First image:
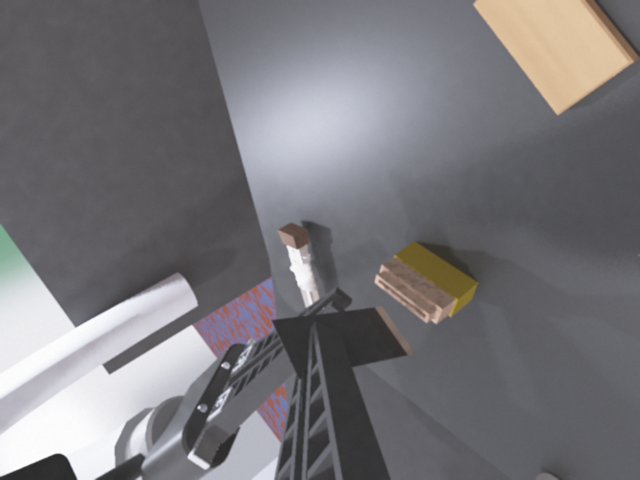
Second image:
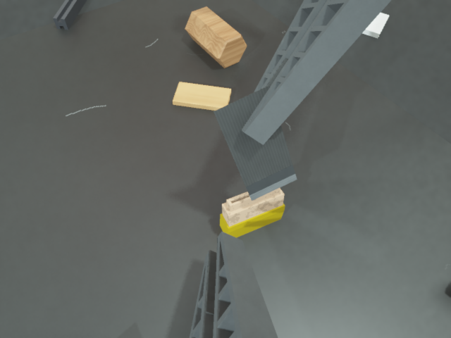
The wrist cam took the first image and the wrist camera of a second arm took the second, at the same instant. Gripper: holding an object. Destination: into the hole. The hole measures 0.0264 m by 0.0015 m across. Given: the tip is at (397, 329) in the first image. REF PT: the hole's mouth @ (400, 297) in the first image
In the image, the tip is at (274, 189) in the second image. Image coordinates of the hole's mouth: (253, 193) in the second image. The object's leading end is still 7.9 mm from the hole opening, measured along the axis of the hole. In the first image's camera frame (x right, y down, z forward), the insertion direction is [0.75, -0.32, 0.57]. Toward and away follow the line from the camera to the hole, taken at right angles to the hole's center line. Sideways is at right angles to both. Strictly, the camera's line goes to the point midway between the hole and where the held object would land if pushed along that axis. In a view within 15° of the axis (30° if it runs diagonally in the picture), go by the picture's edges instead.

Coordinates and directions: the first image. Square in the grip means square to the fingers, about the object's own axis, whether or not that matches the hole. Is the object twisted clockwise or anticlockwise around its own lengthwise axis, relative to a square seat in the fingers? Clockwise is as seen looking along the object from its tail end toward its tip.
Clockwise
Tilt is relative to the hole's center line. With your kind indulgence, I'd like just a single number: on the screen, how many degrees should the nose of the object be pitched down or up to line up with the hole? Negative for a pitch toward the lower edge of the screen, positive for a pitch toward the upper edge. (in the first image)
+17.9°
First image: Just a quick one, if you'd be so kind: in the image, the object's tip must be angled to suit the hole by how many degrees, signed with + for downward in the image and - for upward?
-17.9°
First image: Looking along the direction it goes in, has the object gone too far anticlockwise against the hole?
No
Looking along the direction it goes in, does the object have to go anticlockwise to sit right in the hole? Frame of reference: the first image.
Yes
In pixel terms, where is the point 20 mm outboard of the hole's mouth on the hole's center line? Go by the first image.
(369, 317)
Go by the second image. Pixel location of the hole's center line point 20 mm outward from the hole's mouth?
(254, 167)
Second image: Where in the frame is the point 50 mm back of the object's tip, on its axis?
(244, 107)
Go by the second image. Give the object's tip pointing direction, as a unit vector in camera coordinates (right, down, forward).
[0.34, 0.73, 0.59]
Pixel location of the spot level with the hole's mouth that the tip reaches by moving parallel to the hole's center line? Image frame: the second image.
(273, 199)
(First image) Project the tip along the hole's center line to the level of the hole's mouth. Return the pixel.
(409, 321)
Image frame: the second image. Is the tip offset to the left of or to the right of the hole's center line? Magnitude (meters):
Right, 0.010 m
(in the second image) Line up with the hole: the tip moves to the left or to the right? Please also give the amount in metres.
Left, 0.010 m
